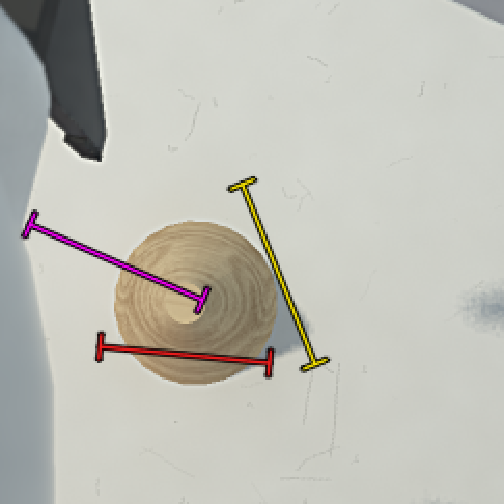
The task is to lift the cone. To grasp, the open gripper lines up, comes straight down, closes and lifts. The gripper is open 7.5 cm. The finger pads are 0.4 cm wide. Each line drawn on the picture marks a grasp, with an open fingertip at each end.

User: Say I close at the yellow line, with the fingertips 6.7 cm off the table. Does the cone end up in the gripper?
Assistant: No
